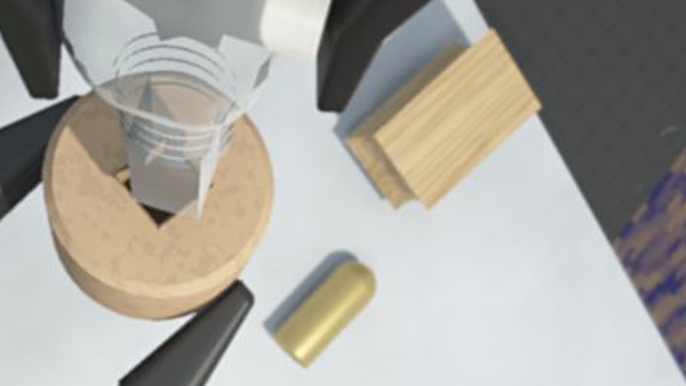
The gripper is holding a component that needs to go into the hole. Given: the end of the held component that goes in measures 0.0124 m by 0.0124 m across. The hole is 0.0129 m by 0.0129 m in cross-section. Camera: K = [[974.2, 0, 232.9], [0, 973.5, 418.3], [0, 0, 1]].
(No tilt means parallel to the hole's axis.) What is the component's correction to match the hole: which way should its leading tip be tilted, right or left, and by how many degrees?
Left, 5.1 degrees
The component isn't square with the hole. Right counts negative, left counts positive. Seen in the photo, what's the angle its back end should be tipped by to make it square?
-5.1°
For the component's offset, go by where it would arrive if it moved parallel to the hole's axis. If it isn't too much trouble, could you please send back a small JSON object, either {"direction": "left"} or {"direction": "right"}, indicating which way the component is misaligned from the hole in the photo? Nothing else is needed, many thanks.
{"direction": "right"}
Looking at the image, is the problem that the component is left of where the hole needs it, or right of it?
It's right of it.
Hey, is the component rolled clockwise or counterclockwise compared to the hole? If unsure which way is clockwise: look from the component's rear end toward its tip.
counterclockwise
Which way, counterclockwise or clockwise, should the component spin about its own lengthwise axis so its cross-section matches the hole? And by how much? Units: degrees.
clockwise, 32.0°
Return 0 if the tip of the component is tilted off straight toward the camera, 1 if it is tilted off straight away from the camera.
0
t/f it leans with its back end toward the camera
false
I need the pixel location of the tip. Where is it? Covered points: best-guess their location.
[175, 181]
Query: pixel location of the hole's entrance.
[162, 178]
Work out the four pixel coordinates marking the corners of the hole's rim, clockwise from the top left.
[114, 172], [166, 131], [210, 183], [158, 224]
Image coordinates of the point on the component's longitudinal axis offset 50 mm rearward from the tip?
[175, 18]
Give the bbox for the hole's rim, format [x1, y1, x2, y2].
[114, 131, 210, 224]
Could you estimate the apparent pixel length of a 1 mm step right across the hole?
5.3
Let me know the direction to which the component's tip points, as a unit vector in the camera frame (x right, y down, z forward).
[-0.06, 0.20, 0.98]
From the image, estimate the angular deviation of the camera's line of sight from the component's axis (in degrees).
25.0°
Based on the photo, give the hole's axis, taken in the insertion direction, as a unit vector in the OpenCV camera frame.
[-0.13, 0.08, 0.99]
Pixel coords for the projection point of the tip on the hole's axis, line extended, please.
[164, 167]
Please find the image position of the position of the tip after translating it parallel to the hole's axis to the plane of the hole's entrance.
[173, 192]
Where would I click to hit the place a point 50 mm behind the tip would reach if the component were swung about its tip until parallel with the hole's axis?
[201, 62]
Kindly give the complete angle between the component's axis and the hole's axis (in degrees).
8.0°
